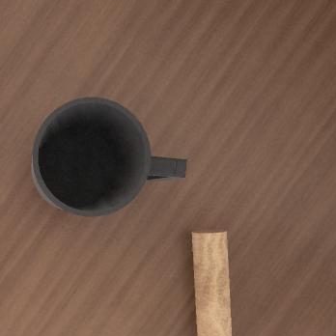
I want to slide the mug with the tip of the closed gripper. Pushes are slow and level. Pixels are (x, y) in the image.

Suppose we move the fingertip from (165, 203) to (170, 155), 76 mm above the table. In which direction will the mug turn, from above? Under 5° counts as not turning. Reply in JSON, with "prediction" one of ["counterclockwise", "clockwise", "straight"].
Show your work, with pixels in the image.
In the image, it goes mostly up.
The center of mass is at (89, 164). Projected to the push's height, it's at (96, 161).
The push's line passes right of the center of mass.
Pushing up, right of the center of mass, turns it counterclockwise.
Answer: {"prediction": "counterclockwise"}
